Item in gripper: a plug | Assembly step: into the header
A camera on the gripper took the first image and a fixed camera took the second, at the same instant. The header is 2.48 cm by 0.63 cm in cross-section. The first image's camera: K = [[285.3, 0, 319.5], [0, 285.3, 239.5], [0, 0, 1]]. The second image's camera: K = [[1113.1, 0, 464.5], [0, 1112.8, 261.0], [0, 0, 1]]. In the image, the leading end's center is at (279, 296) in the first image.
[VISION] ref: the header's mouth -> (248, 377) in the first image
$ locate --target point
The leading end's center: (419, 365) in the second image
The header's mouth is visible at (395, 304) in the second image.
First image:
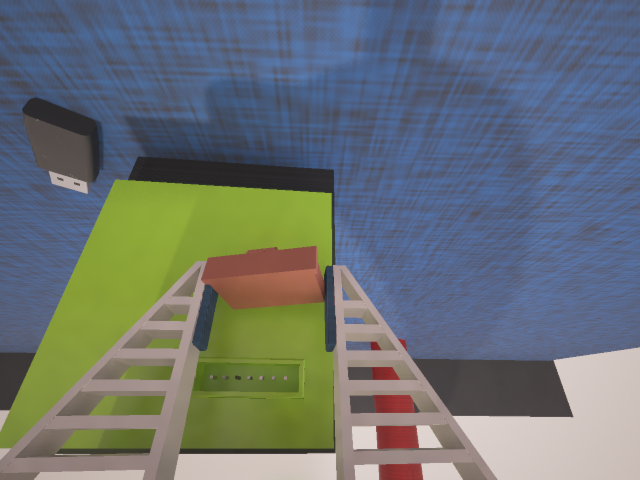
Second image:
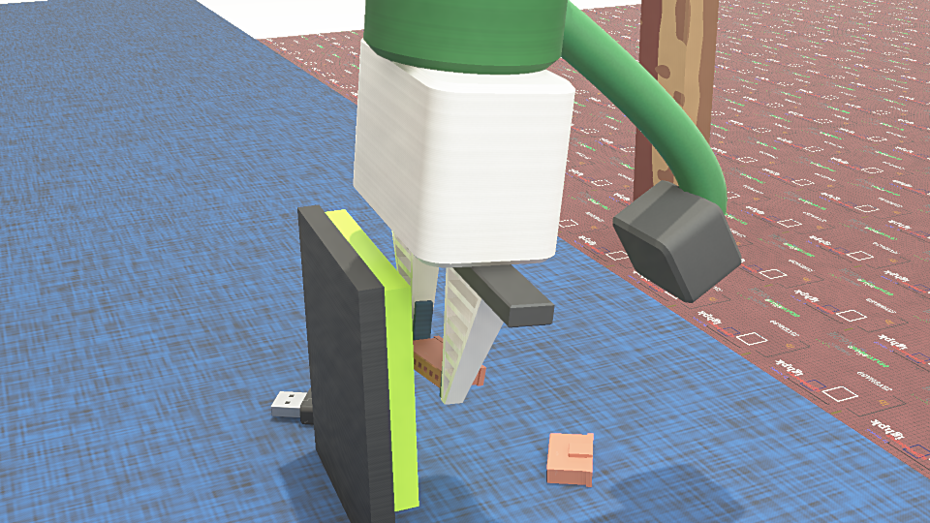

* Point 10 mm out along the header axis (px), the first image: (241, 374)
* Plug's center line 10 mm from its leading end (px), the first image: (266, 276)
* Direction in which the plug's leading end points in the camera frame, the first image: [0.18, 0.63, 0.76]
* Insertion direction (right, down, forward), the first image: [-0.09, 0.48, 0.88]
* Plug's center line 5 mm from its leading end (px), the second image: (433, 363)
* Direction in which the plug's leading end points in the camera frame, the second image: [-0.79, 0.05, -0.60]
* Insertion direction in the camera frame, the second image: [-0.94, 0.14, -0.32]
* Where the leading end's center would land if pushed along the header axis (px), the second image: (403, 368)
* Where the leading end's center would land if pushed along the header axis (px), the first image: (280, 302)

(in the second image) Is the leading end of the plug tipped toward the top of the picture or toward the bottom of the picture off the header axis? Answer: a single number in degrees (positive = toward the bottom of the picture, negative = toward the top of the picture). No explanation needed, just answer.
-2.8

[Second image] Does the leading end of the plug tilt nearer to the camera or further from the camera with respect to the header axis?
Nearer

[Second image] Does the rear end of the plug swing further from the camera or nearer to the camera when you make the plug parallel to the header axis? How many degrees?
Nearer, 18.8°

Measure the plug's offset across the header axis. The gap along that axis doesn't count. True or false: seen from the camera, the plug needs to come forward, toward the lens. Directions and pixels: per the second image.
True

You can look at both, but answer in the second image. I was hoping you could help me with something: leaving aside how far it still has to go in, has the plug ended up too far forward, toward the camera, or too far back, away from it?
back

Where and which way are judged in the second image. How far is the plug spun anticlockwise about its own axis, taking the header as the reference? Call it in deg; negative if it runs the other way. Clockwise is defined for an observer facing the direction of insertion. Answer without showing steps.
0.8

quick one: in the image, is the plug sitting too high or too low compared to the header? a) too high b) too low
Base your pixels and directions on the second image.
b
